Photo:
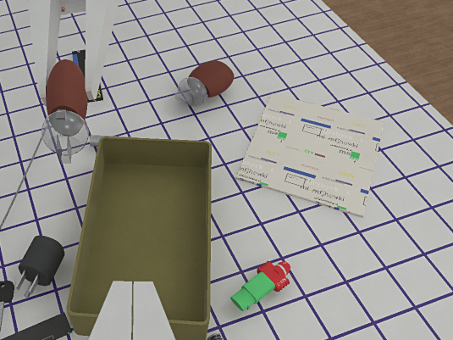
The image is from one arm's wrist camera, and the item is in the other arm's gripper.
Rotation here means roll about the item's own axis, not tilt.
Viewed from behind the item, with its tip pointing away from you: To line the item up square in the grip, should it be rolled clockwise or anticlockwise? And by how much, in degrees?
8° clockwise

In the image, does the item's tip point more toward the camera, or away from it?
toward
